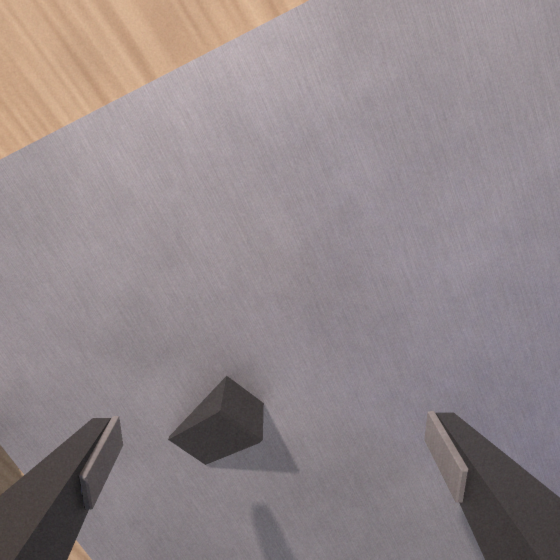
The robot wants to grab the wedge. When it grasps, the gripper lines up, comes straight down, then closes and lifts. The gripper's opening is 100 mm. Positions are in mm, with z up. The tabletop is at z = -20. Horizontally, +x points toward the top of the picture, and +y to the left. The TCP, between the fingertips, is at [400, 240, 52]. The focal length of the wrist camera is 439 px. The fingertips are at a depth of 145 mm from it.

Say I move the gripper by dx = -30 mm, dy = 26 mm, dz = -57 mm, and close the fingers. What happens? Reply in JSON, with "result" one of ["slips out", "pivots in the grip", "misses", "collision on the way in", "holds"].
{"result": "slips out"}

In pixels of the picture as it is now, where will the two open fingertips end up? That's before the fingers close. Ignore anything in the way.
[113, 407] and [325, 404]

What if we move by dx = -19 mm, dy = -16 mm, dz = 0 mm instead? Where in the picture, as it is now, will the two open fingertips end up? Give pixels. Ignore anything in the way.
[175, 477] and [466, 471]

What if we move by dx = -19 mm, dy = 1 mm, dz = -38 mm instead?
[153, 410] and [388, 407]

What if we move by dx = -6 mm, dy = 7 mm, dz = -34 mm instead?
[133, 390] and [379, 386]

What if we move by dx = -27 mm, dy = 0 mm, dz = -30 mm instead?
[152, 439] and [395, 435]

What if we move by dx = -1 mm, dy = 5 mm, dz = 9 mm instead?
[96, 451] and [419, 445]

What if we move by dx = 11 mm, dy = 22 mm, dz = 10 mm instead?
[33, 422] and [367, 416]

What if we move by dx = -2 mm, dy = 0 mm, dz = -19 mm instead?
[139, 401] and [407, 397]

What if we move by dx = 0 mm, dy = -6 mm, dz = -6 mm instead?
[144, 419] and [436, 414]
